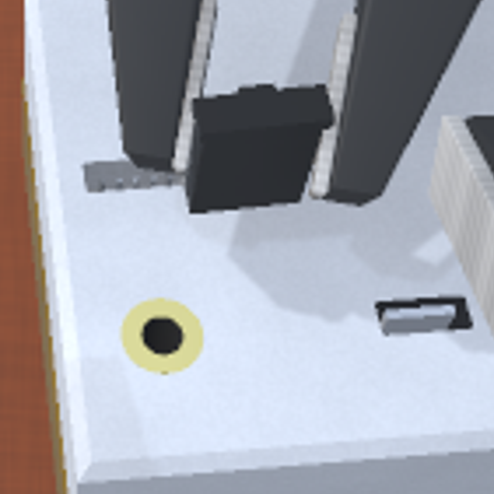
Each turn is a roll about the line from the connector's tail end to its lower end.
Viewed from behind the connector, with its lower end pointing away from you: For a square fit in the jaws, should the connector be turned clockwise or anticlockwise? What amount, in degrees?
Clockwise, 20°
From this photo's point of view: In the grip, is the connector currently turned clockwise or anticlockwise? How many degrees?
Anticlockwise, 20°
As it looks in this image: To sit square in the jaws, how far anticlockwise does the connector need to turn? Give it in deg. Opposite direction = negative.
-20
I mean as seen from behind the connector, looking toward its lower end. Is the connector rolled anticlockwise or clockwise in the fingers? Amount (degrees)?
Anticlockwise, 20°
